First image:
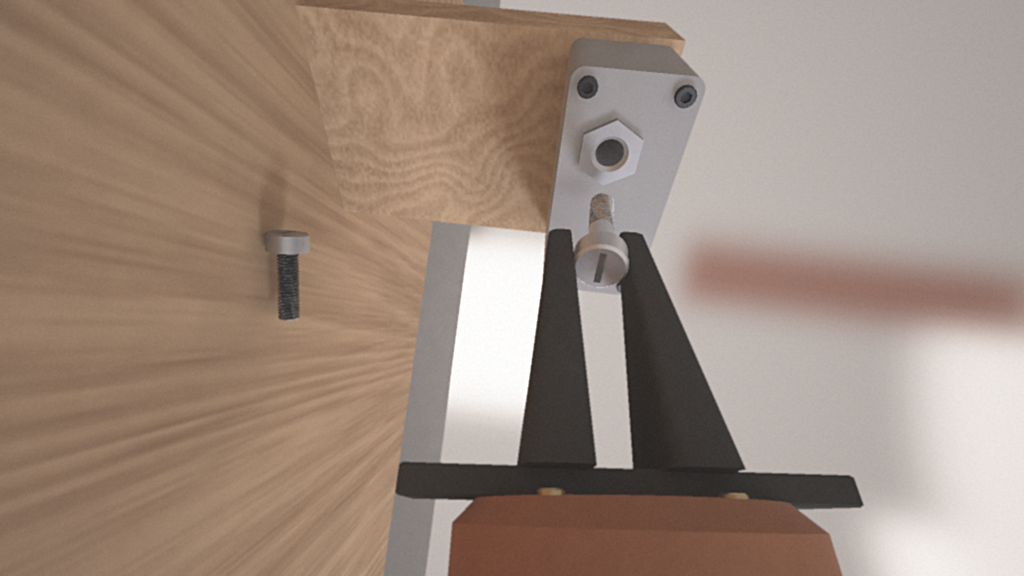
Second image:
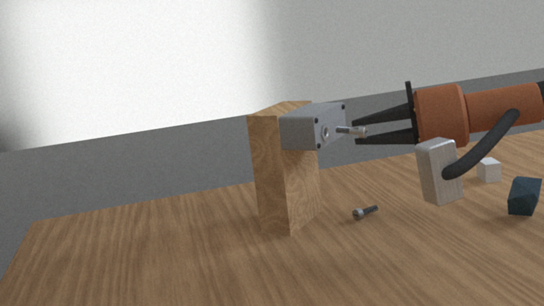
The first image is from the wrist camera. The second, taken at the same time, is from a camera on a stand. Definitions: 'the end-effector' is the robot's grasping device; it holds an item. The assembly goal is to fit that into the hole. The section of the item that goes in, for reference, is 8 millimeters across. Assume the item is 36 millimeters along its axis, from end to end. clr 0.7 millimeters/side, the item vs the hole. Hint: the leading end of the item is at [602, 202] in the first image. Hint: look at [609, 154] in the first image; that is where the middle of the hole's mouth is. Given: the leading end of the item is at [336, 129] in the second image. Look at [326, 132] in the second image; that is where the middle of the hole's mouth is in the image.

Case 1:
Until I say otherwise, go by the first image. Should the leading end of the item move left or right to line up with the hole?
right

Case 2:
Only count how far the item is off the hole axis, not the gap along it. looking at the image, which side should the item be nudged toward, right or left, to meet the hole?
right

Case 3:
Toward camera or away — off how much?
13.3 mm away from the camera.

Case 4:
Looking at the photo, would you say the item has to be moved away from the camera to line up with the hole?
No

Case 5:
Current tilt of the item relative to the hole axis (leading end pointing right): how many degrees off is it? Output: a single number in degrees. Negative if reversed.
+4
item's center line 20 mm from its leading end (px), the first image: [601, 235]
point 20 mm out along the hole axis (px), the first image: [615, 182]
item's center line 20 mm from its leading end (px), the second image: [352, 130]
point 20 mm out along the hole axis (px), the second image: [342, 132]
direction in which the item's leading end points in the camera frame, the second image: [-0.87, -0.09, 0.48]
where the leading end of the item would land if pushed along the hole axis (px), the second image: [331, 129]
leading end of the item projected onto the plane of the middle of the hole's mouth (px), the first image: [600, 193]
